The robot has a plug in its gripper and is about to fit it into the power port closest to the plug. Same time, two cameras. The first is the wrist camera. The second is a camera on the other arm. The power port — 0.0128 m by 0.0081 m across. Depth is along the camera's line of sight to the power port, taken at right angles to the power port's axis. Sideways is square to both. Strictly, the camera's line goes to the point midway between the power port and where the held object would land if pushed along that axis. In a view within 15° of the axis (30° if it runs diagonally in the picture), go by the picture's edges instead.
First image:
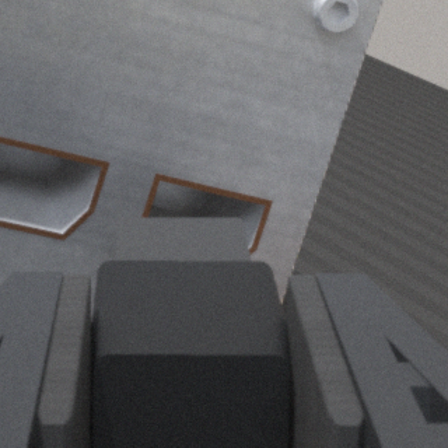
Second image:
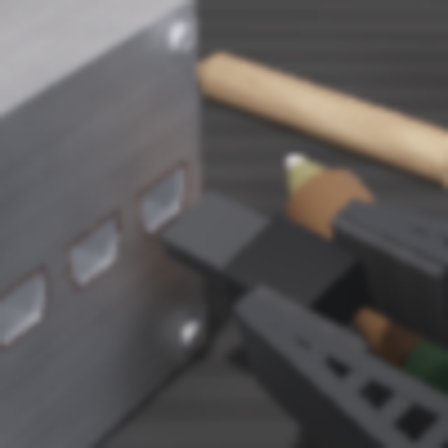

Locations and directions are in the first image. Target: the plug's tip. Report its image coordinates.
(180, 254)

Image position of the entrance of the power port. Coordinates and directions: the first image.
(202, 227)

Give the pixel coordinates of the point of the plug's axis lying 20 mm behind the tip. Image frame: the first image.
(185, 342)

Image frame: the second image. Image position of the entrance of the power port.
(162, 201)

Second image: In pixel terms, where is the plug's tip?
(189, 228)

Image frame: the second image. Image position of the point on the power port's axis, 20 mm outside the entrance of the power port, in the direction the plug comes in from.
(261, 233)

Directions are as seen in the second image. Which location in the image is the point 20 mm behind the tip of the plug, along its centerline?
(275, 274)

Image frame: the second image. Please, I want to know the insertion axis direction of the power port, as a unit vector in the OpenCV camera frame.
[-0.87, -0.32, 0.38]

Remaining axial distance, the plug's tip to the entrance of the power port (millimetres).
8.8 mm

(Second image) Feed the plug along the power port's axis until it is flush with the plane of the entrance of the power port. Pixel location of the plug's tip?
(146, 214)

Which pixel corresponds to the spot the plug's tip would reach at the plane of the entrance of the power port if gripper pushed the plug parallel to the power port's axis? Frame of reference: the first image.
(160, 220)

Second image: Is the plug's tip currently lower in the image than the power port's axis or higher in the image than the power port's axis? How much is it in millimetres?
3.0 mm lower

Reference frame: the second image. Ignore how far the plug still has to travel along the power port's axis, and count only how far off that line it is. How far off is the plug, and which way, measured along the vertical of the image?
3.0 mm toward the bottom

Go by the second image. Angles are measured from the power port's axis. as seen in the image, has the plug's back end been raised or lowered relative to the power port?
it's been lowered.

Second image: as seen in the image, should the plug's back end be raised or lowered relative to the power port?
it should be raised.

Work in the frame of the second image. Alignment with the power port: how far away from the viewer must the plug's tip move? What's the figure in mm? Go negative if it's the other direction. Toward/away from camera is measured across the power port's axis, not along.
3.8

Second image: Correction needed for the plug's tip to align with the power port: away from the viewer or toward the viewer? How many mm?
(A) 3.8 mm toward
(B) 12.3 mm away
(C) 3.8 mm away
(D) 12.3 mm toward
C

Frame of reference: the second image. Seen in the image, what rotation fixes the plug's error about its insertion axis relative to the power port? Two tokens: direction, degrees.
clockwise 17

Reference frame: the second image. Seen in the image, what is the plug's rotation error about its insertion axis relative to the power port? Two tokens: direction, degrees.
anticlockwise 17

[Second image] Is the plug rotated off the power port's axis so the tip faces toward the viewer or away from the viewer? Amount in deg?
10° away

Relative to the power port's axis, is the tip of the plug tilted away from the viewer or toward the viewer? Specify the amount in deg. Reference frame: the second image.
10° away
